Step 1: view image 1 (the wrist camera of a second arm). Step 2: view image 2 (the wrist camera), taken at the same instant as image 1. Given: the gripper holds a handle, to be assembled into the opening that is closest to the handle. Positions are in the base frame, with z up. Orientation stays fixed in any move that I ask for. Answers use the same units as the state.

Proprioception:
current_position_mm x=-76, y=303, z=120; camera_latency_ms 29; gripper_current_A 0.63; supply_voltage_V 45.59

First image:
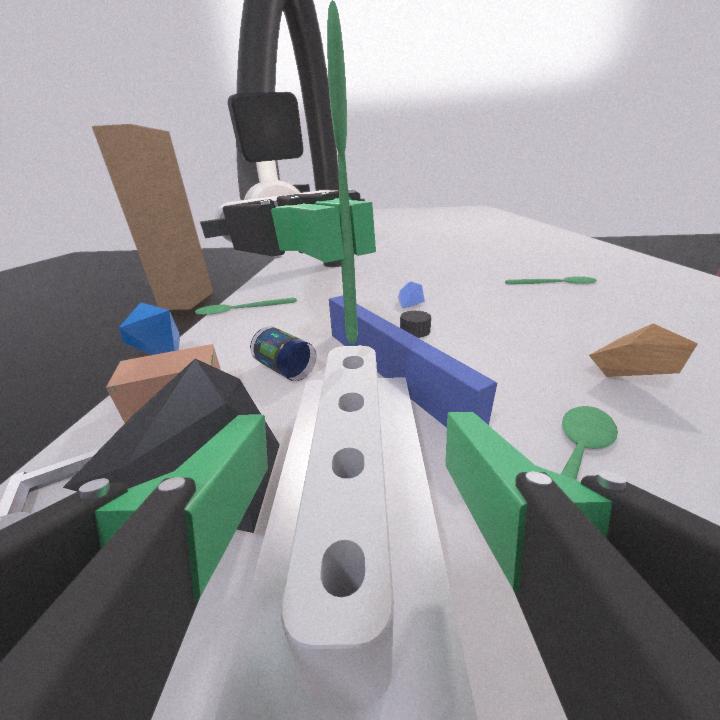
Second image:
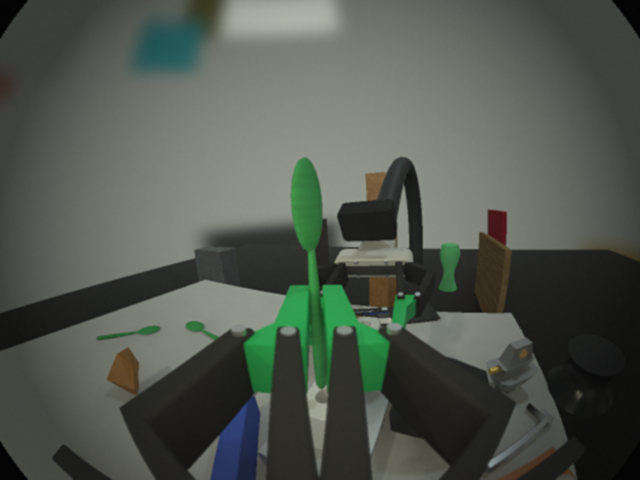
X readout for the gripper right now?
-76 mm

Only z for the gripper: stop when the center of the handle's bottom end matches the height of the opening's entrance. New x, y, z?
x=-76, y=303, z=109
